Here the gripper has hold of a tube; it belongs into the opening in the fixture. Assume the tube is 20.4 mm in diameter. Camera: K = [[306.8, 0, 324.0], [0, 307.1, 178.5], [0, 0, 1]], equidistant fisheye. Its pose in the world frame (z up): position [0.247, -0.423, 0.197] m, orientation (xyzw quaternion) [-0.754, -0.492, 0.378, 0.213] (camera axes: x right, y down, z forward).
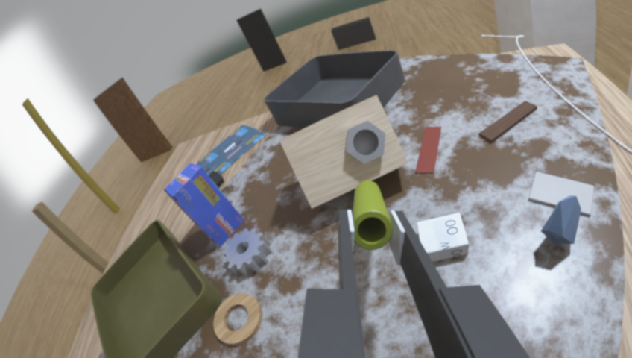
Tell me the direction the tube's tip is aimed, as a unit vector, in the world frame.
[-0.82, 0.11, -0.56]
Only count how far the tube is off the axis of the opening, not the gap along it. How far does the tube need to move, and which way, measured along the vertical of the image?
41 mm toward the top
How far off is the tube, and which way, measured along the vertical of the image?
41 mm toward the bottom
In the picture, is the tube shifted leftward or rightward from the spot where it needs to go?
It's shifted rightward.
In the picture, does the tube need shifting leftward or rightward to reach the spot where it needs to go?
It needs shifting leftward.
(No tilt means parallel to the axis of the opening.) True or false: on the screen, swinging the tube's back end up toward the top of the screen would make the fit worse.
False
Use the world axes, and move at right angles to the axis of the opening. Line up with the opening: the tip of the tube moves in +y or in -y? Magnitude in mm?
+y, 16 mm
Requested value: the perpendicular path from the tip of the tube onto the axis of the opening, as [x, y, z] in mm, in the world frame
[-21.4, 16.2, 30.5]
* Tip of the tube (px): (367, 193)
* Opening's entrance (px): (365, 142)
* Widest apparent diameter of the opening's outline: 26 px
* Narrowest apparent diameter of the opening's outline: 25 px
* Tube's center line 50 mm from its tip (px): (369, 207)
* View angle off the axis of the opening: 7°
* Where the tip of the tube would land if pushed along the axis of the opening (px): (367, 192)
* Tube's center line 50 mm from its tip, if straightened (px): (376, 202)
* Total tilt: 6°
